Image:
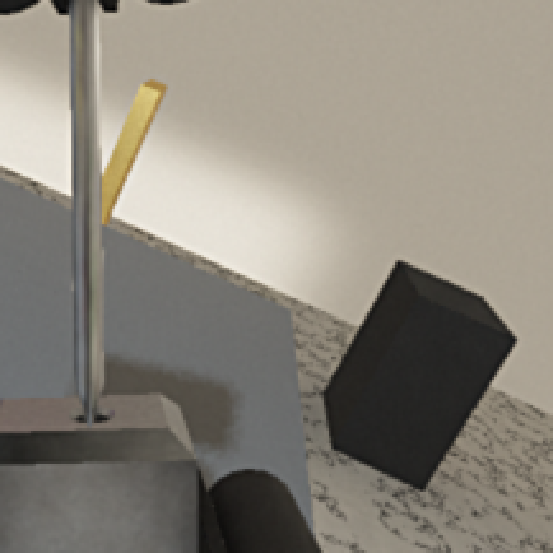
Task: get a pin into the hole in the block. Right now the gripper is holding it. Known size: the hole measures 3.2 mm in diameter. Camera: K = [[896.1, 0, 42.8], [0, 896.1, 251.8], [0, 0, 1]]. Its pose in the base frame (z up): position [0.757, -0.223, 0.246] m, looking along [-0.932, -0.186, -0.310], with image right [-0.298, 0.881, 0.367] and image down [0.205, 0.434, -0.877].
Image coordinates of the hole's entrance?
(91, 414)

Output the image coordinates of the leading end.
(89, 426)

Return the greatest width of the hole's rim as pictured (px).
34

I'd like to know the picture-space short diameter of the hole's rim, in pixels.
13

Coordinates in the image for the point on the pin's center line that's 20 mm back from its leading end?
(86, 200)

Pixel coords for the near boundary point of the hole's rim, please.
(91, 421)

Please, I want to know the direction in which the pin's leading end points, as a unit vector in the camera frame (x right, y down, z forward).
[0.02, 1.00, 0.05]

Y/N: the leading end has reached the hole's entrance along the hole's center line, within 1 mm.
yes

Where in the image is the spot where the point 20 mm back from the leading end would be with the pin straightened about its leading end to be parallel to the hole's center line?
(82, 202)

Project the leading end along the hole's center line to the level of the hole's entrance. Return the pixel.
(90, 433)

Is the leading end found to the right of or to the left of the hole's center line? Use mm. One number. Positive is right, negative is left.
-0.2

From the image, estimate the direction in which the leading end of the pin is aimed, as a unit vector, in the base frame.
[0.15, 0.44, -0.89]

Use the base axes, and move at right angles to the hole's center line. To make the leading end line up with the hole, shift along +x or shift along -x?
-x

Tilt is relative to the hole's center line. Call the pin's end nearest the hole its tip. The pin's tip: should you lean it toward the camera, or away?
away

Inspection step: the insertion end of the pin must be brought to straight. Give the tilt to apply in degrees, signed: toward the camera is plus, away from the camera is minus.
-9°

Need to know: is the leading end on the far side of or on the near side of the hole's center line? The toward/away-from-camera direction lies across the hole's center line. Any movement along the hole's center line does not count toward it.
near side

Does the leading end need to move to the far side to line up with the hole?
yes

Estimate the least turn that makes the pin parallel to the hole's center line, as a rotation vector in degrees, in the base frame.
[-1, 8, 4]

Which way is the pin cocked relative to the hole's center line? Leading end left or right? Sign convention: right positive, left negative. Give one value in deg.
-1

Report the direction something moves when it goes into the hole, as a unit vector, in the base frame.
[0.00, 0.42, -0.91]
